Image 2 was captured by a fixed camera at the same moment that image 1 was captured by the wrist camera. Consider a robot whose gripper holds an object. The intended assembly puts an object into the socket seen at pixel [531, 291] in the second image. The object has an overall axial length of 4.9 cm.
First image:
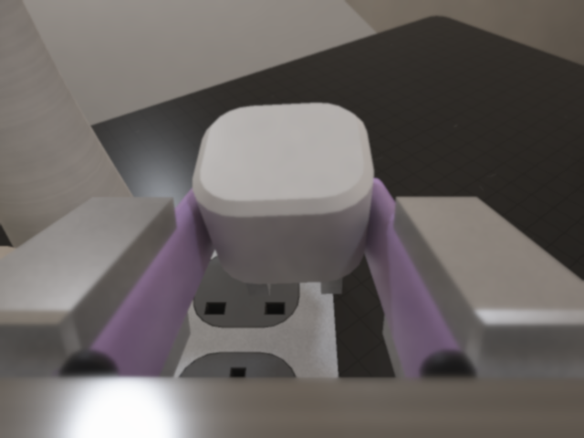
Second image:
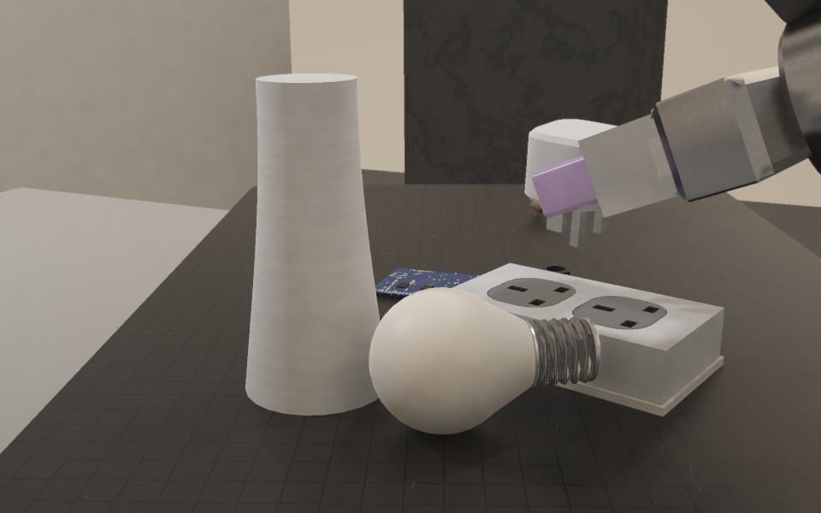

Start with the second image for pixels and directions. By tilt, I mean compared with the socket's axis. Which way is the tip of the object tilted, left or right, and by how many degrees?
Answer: Left, 2 degrees
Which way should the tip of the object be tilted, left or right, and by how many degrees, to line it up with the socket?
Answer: Right, 2 degrees
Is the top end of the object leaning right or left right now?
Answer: Right
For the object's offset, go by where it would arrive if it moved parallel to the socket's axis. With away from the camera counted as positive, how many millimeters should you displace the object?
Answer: -12.4 mm
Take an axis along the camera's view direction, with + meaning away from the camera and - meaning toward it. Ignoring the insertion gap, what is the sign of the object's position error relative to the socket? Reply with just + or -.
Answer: +
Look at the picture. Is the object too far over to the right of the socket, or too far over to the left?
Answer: right
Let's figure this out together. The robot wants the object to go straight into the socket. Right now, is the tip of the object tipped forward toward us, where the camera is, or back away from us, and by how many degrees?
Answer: Back away from us, 5 degrees.
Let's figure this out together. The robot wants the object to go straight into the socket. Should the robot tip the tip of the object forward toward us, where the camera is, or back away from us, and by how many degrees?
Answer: Forward toward us, 5 degrees.
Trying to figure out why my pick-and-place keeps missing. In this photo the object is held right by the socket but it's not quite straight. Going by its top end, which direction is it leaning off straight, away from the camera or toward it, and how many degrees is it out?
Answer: Toward the camera, 5°
